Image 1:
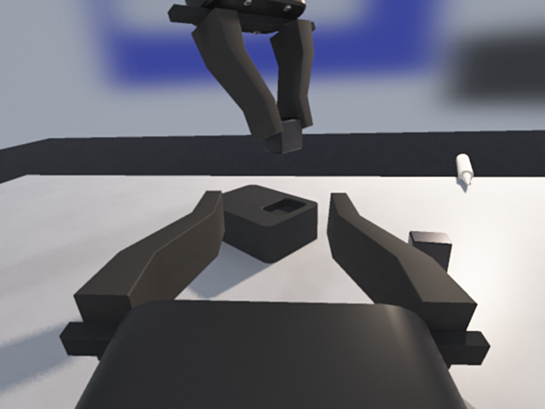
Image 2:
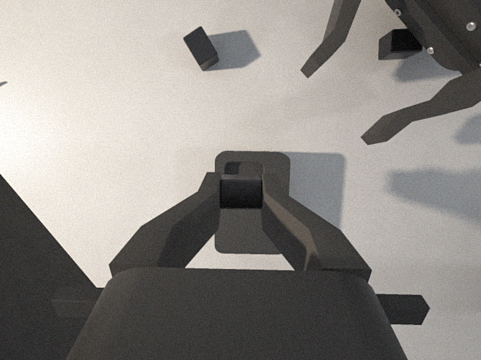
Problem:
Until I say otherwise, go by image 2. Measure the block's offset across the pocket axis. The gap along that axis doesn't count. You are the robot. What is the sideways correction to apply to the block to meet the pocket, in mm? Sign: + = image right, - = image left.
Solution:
+2 mm
